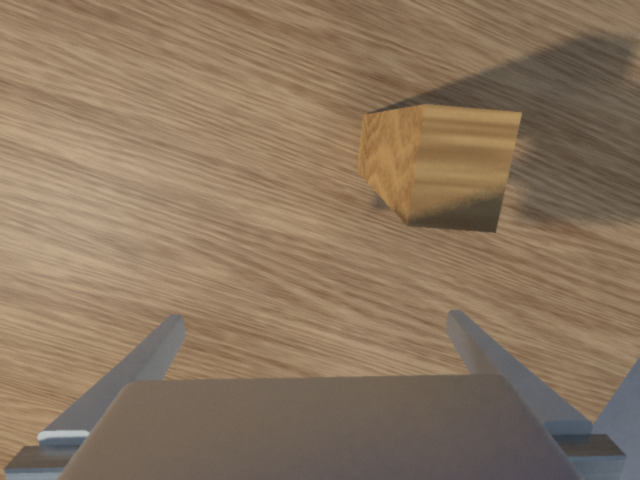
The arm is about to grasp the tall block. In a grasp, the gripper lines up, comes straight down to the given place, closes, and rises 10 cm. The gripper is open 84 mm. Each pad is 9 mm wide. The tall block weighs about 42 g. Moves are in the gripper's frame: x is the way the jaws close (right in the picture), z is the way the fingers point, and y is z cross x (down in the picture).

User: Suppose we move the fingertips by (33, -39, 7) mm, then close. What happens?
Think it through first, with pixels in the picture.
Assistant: Open fingertips: (286, 199) and (556, 196)
Their height above the table: 86 mm
Way in: clear.
The fingers overlap it by 27 mm from their tips.
Width at the pads: 22 mm
Once gripped, the pads press on it head-on.
Weight: about 42 g
Center of mass: (406, 153), 12 mm horizontally from the middle of where it's gripped
The pads can hold that.
Answer: It's held firmly, and lifts cleanly.

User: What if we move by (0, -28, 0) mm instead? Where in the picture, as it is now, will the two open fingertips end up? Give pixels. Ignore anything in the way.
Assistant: (174, 243) and (454, 239)
